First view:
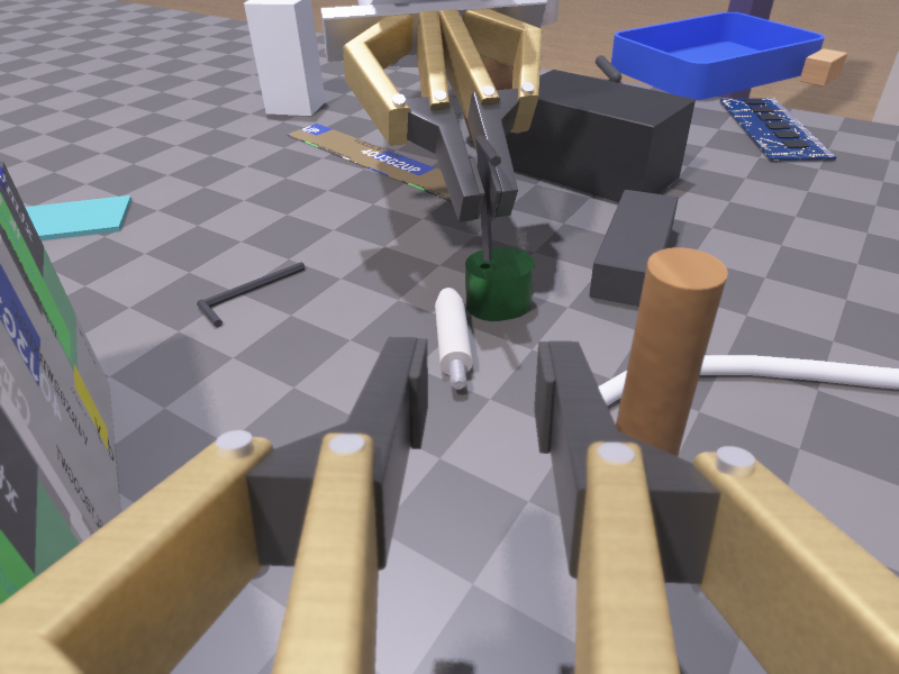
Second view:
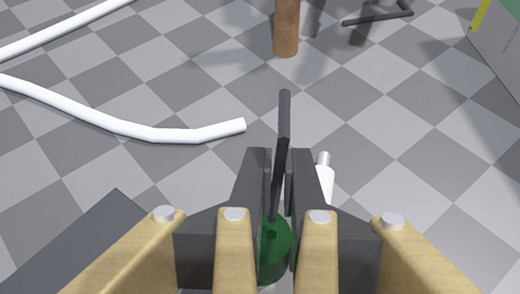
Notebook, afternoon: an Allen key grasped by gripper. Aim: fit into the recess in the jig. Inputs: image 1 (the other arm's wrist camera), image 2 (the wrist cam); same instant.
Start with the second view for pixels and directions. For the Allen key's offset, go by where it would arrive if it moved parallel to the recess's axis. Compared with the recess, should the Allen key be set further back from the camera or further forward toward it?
Further forward
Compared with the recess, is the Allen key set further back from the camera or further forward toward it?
Further back
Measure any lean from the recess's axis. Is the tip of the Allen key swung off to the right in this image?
No.
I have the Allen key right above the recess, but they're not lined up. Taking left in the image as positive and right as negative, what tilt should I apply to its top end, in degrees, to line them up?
3°
